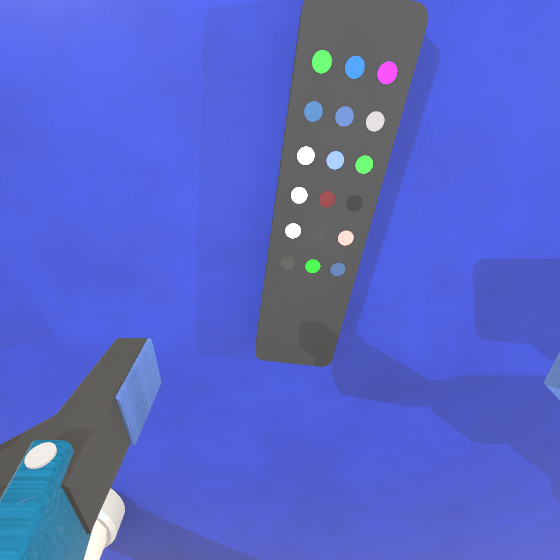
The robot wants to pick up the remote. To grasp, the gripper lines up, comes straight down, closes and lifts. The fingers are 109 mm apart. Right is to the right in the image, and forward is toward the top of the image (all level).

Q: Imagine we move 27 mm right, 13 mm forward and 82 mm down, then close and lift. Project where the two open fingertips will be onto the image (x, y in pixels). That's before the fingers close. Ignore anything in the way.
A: [266, 219] and [497, 219]

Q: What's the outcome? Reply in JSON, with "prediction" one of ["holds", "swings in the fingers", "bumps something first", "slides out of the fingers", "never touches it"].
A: {"prediction": "holds"}
